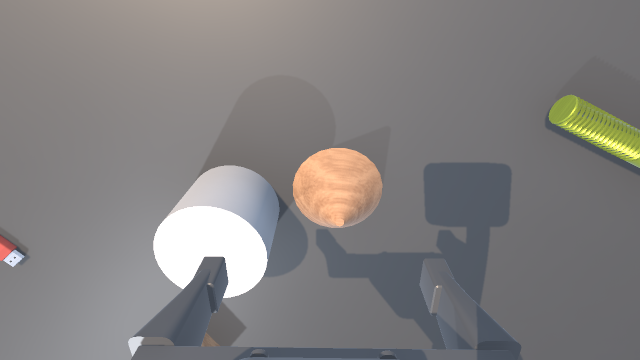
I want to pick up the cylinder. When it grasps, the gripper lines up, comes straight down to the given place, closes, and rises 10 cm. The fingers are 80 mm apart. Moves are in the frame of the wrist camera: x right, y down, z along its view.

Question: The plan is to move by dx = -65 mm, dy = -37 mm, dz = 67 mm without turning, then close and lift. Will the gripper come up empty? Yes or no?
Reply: Yes

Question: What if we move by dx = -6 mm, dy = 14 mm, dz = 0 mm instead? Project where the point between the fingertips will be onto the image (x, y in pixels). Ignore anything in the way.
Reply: (308, 305)

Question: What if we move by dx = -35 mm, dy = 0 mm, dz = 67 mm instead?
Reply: (265, 241)

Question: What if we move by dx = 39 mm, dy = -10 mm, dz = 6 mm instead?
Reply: (414, 244)

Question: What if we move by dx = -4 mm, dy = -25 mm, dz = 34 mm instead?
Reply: (314, 204)

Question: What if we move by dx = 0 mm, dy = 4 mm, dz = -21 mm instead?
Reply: (324, 299)

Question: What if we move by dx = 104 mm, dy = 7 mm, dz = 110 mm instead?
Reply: (463, 240)

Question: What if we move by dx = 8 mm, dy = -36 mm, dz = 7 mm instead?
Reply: (342, 182)

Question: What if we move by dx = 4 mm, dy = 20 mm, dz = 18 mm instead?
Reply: (332, 303)
